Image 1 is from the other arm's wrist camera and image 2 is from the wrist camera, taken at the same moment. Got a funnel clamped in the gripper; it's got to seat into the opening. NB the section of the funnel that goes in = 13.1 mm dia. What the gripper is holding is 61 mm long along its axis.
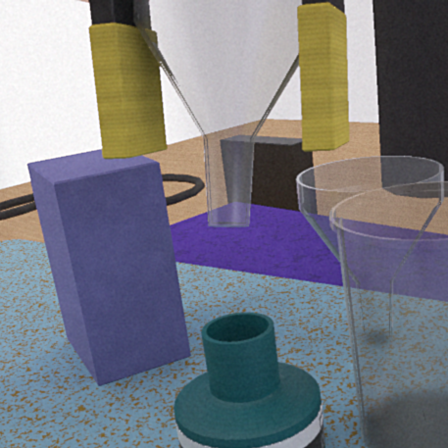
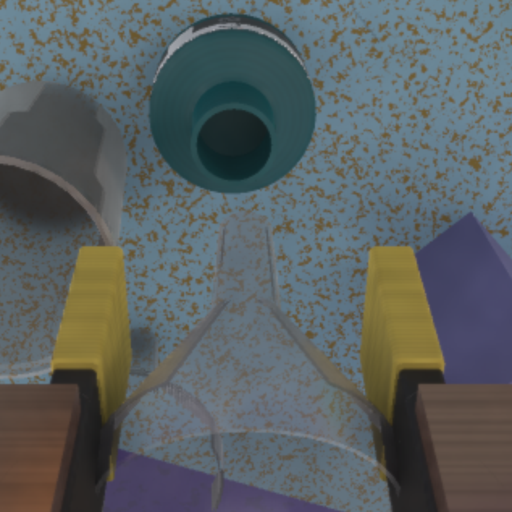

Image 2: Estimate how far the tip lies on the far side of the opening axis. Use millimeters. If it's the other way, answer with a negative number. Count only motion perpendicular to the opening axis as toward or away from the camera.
9
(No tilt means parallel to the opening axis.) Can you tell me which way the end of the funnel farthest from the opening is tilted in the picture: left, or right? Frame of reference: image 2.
Left
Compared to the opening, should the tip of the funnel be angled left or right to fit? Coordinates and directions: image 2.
Left.
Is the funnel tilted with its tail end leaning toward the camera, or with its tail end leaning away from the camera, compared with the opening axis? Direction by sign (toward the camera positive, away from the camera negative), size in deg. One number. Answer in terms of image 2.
-21
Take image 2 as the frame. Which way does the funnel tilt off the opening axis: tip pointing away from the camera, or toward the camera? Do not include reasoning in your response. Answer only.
Toward
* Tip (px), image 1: [228, 226]
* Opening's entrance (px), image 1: [237, 327]
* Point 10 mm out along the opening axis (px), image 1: [232, 291]
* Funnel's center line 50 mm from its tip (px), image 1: [229, 30]
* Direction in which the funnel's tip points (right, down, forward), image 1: [0.00, 1.00, 0.03]
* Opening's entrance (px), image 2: [234, 145]
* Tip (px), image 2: [245, 230]
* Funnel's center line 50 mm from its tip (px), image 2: [246, 449]
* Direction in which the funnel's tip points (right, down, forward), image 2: [0.00, -0.74, 0.67]
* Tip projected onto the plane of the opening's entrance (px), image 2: [242, 183]
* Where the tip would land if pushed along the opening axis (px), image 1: [240, 312]
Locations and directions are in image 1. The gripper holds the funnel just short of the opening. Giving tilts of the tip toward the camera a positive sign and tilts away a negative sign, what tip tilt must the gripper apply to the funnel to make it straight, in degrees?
-19°
